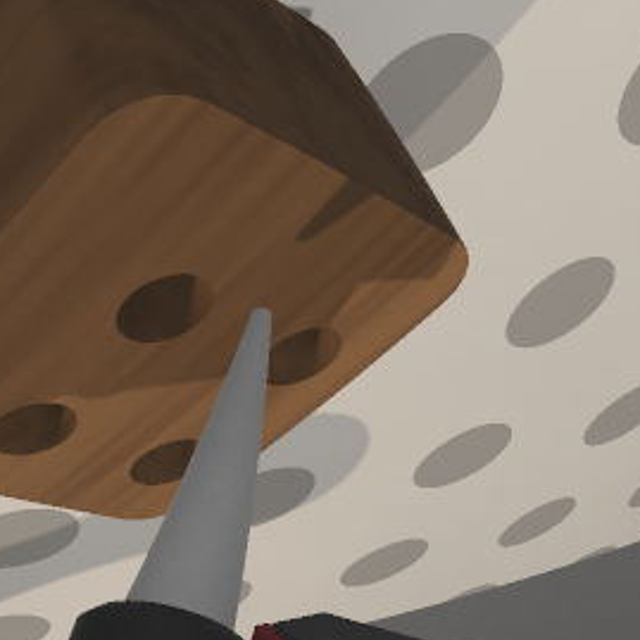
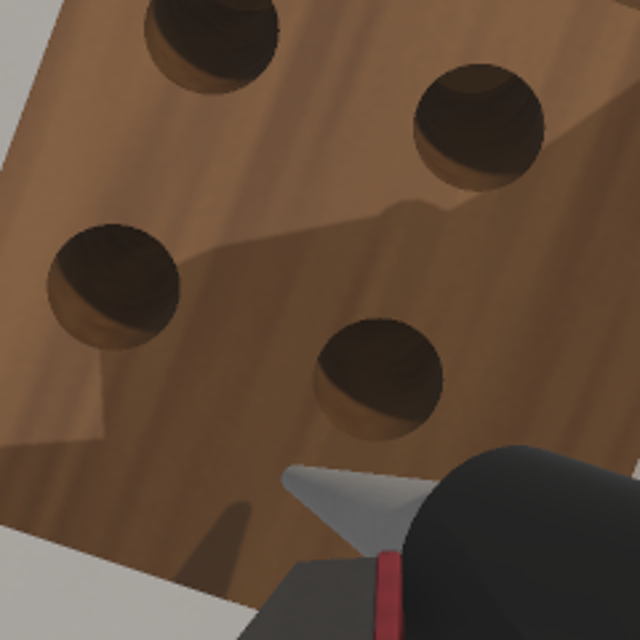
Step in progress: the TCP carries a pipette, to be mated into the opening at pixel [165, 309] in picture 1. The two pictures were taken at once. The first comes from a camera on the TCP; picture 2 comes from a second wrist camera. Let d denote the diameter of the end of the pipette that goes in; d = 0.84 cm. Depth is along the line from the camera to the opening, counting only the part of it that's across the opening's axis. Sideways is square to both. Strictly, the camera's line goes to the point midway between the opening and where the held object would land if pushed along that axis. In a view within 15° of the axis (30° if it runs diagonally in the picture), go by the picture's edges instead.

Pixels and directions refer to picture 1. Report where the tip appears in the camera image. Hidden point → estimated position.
(262, 314)
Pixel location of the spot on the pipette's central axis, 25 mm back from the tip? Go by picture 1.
(184, 599)
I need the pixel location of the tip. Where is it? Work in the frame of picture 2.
(293, 477)
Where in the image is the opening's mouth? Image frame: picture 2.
(378, 380)
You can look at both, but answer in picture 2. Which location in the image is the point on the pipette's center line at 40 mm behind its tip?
(616, 618)
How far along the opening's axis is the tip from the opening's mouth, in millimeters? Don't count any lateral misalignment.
5 mm
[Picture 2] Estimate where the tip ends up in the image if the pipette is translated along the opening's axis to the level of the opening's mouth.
(297, 449)
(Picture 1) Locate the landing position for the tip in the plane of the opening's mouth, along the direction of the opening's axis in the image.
(243, 271)
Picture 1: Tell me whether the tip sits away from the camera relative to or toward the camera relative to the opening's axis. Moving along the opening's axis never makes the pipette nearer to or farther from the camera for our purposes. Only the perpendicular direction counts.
Toward
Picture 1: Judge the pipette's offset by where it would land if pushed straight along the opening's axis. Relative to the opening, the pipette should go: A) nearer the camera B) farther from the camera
B
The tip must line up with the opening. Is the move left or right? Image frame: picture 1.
Left
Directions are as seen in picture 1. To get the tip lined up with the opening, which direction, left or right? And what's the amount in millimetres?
Left, 7 mm
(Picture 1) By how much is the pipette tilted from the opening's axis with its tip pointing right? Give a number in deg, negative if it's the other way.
29
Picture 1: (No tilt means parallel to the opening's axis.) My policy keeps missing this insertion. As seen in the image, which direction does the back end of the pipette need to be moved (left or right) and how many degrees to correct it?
Right, 29 degrees
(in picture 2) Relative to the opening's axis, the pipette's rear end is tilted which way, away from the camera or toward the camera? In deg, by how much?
Toward, 16 deg
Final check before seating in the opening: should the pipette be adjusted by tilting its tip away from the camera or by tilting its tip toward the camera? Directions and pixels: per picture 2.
It should be adjusted by tilting its tip 16° toward the camera.
